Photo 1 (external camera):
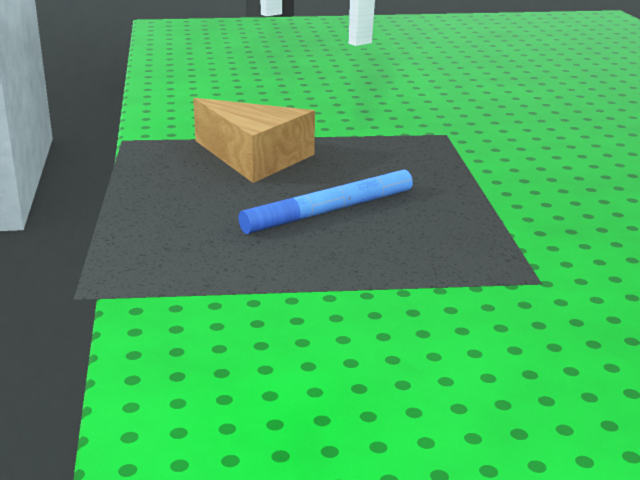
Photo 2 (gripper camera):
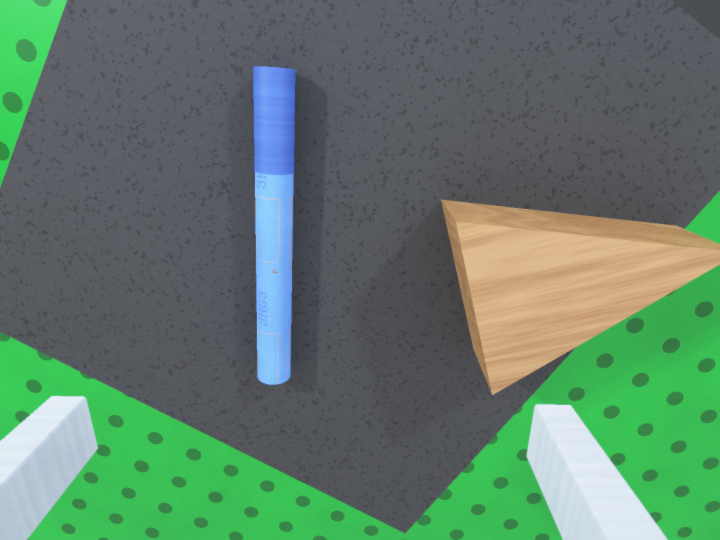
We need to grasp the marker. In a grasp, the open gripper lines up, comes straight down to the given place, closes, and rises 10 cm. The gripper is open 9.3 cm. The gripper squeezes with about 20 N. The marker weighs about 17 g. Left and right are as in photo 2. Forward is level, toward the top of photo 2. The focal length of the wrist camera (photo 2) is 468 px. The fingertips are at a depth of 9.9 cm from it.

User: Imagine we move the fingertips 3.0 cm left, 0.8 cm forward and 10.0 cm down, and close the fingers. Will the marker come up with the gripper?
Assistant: No
